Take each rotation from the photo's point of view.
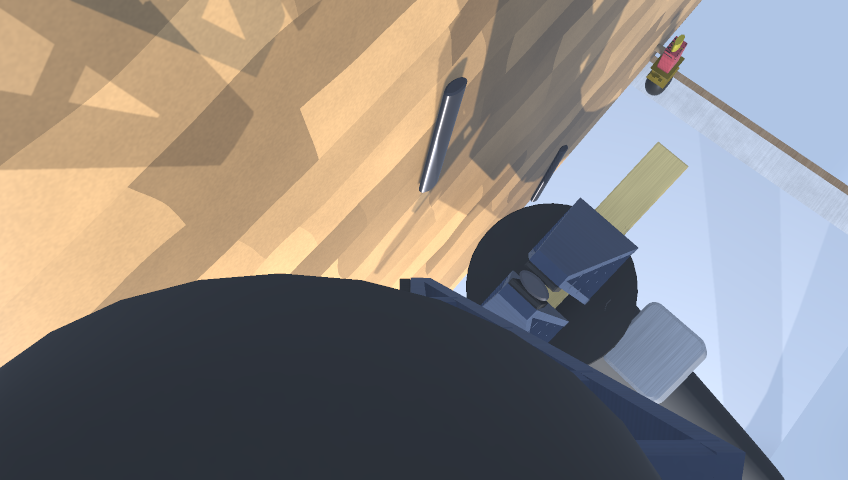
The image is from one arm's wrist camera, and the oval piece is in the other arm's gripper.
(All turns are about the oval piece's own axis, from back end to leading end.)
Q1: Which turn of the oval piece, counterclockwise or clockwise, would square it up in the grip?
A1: Counterclockwise

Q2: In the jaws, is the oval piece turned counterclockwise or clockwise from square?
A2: Clockwise
